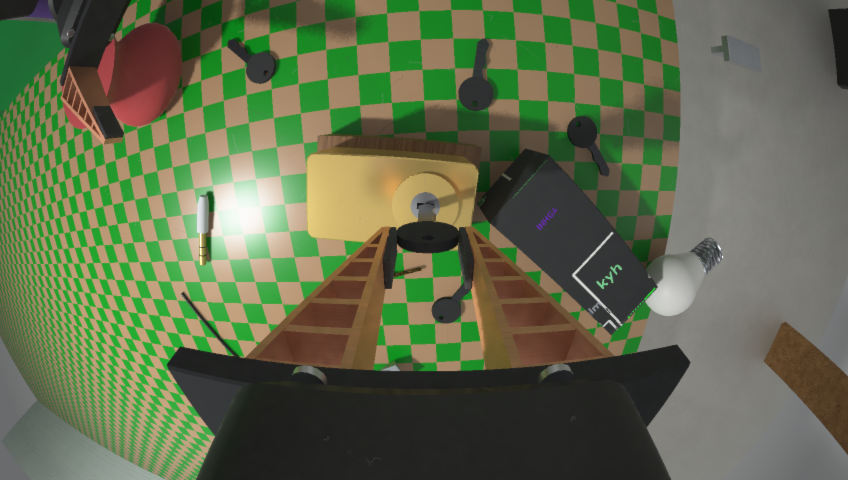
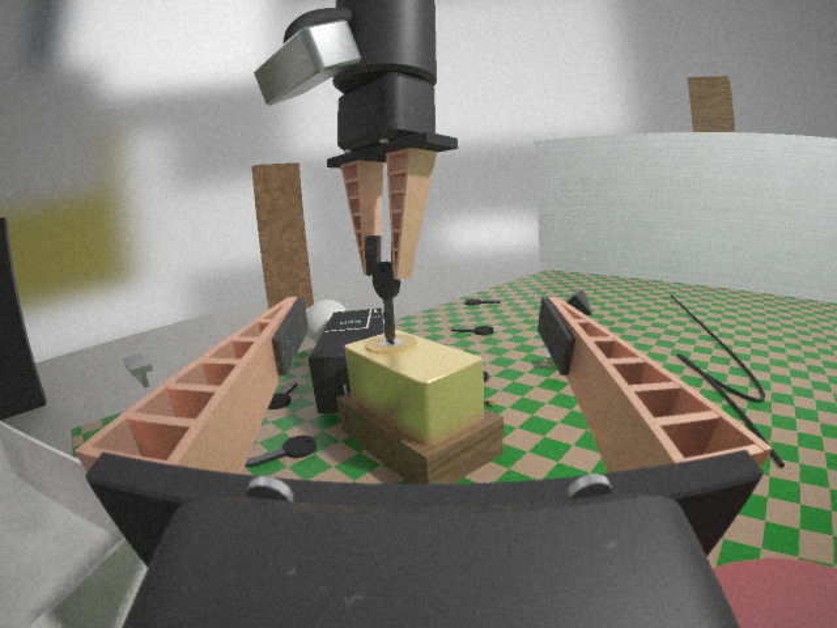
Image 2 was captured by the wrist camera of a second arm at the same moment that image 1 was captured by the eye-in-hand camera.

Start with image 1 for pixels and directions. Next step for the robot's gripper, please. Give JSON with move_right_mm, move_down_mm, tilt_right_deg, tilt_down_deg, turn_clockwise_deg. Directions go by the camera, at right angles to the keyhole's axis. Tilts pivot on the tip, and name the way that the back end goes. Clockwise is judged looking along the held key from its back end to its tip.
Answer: {"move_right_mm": -0.8, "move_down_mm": -0.1, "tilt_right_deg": 0, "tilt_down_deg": -2, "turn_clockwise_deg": 5}

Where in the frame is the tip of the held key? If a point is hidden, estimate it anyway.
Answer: (427, 206)

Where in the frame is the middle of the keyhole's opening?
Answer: (425, 206)

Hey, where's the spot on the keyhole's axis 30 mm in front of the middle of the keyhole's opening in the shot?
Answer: (425, 226)

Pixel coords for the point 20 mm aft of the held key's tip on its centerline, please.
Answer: (427, 220)

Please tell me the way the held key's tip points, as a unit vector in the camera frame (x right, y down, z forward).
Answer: [0.00, -0.37, 0.93]

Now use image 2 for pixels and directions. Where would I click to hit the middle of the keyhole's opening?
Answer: (390, 342)

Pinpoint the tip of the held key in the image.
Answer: (390, 341)

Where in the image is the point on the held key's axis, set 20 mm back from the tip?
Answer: (387, 308)

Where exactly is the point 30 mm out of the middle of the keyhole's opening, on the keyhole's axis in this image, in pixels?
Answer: (386, 292)

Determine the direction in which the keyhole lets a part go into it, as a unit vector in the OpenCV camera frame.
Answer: [0.07, 0.96, 0.26]

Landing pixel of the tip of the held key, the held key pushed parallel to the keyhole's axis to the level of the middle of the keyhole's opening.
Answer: (390, 341)

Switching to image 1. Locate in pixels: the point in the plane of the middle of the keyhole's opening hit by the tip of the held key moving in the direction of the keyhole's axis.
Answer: (427, 206)
